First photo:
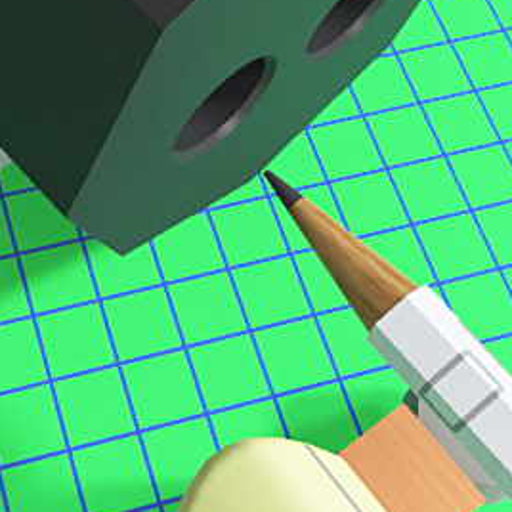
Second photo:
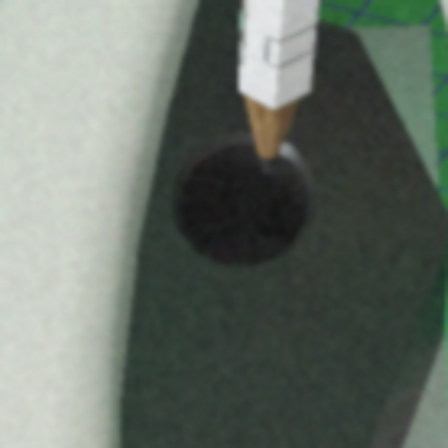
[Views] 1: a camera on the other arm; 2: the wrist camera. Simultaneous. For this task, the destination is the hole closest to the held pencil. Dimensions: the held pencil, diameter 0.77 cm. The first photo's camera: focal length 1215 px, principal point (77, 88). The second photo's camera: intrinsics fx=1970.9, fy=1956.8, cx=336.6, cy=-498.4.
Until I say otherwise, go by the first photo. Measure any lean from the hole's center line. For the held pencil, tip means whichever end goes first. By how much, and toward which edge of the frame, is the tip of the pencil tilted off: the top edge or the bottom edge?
3° toward the top edge

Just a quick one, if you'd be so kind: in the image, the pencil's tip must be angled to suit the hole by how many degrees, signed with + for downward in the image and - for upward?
+3°

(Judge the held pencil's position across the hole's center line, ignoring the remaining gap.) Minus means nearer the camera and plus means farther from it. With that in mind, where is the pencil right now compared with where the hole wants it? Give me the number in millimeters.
-2.7 mm

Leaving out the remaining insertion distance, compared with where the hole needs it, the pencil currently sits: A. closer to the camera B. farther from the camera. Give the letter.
A

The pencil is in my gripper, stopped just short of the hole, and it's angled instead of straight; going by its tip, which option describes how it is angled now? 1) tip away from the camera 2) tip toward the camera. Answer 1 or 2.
1

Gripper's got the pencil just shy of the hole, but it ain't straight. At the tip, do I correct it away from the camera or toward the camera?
Toward
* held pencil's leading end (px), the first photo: (265, 171)
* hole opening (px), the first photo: (224, 110)
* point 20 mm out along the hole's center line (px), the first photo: (364, 245)
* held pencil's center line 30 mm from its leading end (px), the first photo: (485, 408)
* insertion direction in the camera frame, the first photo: [-0.65, -0.66, 0.37]
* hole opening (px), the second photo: (243, 197)
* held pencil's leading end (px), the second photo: (267, 171)
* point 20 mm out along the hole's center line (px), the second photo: (238, 95)
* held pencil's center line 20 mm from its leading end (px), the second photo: (275, 63)
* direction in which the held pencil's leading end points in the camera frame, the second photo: [-0.06, 0.74, 0.67]
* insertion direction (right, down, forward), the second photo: [0.00, 0.74, 0.67]
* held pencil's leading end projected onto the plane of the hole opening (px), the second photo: (269, 212)
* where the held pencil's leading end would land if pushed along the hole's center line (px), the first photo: (208, 116)
